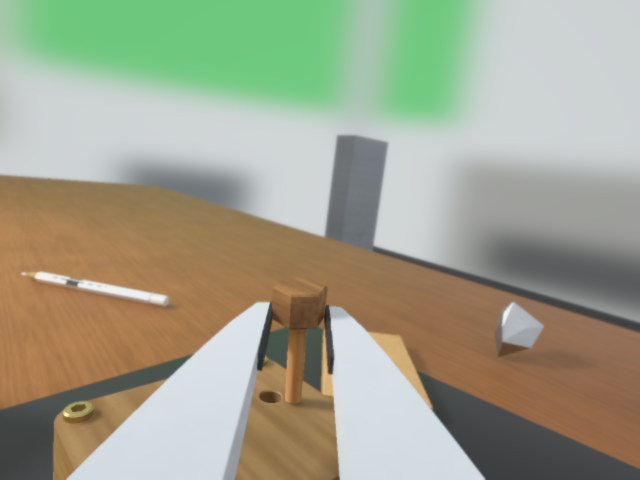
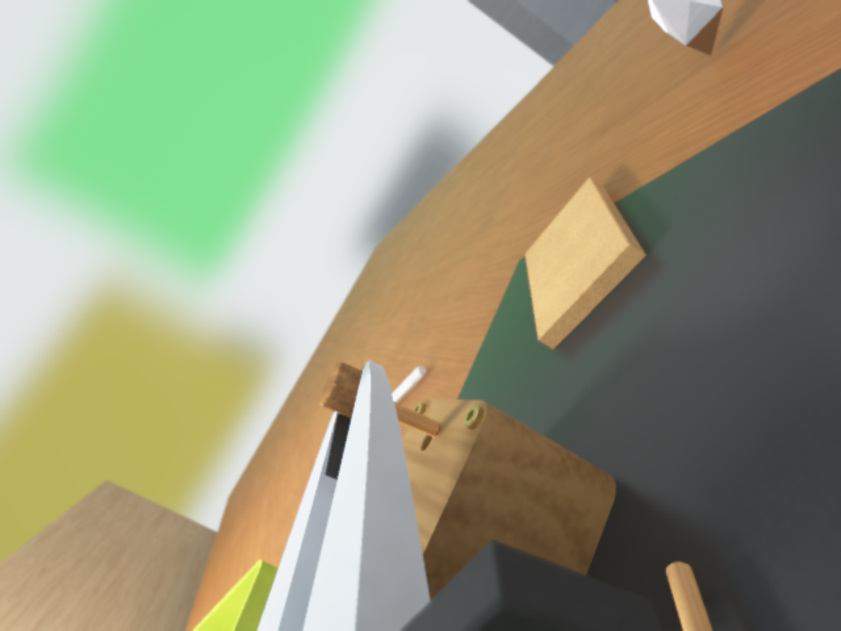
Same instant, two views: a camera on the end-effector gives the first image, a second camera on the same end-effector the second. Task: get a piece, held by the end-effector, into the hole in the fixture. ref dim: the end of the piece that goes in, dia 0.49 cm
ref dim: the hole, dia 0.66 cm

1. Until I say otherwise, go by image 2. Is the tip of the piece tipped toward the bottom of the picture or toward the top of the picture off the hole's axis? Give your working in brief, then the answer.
Tip at (437, 430)
30 mm back along its center line: (349, 391)
If it were straight, that would be at (353, 382)
The difference has a component of 9.7 px toward the bottom of the picture
At about 3.46 px/mm, that's 9.7 / 3.46 = 2.8 mm
Its back end leans asin(2.8 / 30) = 5° that way, so its tip points toward the top of the picture
Final answer: up
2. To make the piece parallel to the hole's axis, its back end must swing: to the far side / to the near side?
far side
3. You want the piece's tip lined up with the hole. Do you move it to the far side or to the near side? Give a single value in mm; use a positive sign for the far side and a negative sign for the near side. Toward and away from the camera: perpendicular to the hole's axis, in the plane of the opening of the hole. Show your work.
Image 2: tip at (437, 430), hole at (426, 440)
Image 1: tip at (293, 400), hole at (270, 396)
Let g be the gap along the axis, d the offset away from image 2's camera, and s the offset downward in image 2
s ≈ -4.4 mm
In image 2 it looks -1.4 mm out along the axis: 0.95 g + 0.32 d = -1.4
In image 1 it looks 6.7 mm across the axis (right is positive): -0.58 d - 0.81 s = 6.7
Solving: g = 0.3 mm, d = -5.4 mm
Final answer: 5.4
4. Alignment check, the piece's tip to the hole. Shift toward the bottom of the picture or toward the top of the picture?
down
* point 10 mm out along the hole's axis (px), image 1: (274, 365)
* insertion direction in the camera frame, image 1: [-0.12, 0.98, 0.16]
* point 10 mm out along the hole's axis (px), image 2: (400, 425)
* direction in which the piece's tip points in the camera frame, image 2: [0.87, 0.43, 0.26]
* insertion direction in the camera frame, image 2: [0.84, 0.51, 0.20]
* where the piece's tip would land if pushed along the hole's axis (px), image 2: (438, 430)
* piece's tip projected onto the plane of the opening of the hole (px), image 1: (293, 401)
